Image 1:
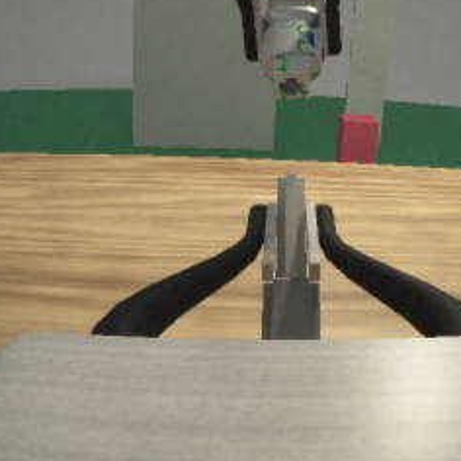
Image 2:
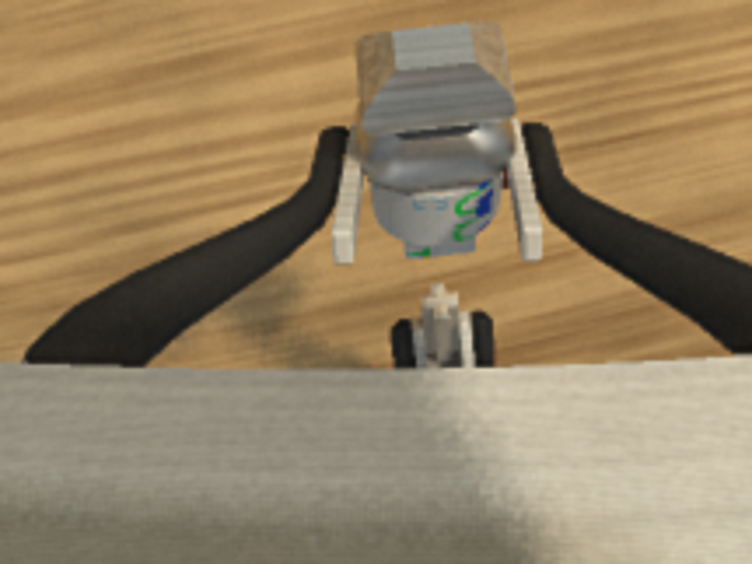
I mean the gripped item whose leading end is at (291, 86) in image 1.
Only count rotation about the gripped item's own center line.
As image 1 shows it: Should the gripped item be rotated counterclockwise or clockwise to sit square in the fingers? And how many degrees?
Counterclockwise, 6°
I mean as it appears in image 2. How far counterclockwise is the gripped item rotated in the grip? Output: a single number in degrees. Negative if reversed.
6
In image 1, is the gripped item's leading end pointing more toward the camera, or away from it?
Toward
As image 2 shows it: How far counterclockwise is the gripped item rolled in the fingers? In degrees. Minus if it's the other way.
6
